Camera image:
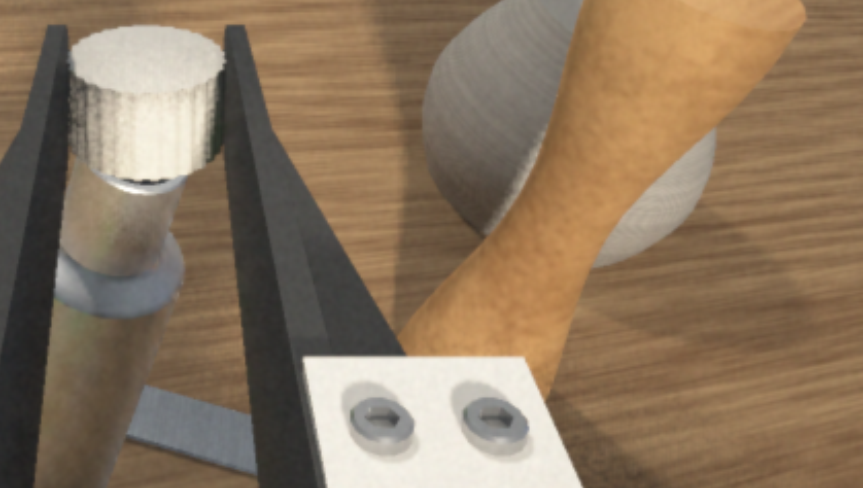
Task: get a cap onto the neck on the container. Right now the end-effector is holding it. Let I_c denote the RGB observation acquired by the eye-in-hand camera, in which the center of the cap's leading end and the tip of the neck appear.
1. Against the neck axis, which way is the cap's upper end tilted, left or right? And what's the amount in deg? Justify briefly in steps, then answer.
Leading end at [146, 139]
10 mm back along its center line: [146, 80]
If it were straight, that would be at [162, 88]
The difference has a component of 18.1 px left
At about 6.77 px/mm, that's 18.1 / 6.77 = 2.7 mm
Its upper end leans asin(2.7 / 10) = 16° that way, so its leading end points right
So: Left, 16 degrees
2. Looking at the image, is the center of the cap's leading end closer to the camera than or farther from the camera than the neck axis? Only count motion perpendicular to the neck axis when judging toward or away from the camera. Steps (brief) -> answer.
Leading end at [146, 139], neck at [136, 153]
Gap along the axis ≈ 13.2 mm
Pushed straight on, it lands at [125, 202]
Its miss has a component of 50.5 px closer to the camera
Scale that way ≈ 3.99 px/mm
Offset = 50.5 / 3.99 = 12.7 mm
So: Closer
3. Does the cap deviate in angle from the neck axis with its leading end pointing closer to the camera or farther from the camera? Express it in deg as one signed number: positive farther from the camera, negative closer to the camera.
-7
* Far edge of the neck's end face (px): [146, 120]
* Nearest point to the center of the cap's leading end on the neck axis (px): [155, 91]
